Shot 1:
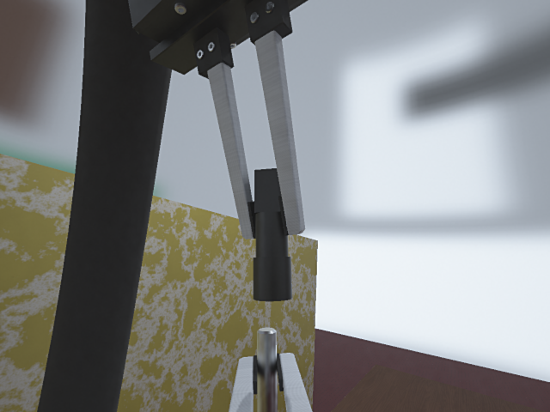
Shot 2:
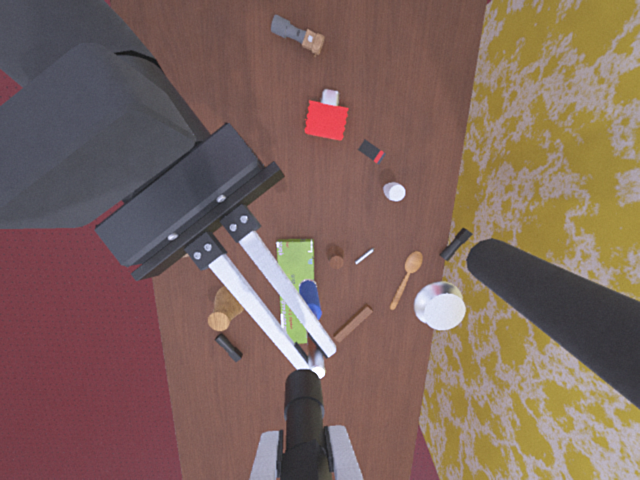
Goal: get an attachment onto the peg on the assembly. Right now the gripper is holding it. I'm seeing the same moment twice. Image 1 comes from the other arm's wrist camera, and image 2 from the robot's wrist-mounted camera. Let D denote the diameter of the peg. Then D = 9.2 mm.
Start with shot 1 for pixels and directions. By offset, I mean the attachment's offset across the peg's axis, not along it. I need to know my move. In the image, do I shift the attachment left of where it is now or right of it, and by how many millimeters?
Left of it, 3.1 mm
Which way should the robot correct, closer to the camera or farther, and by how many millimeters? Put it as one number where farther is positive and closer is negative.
+10.2 mm
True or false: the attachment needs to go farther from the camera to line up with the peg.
True
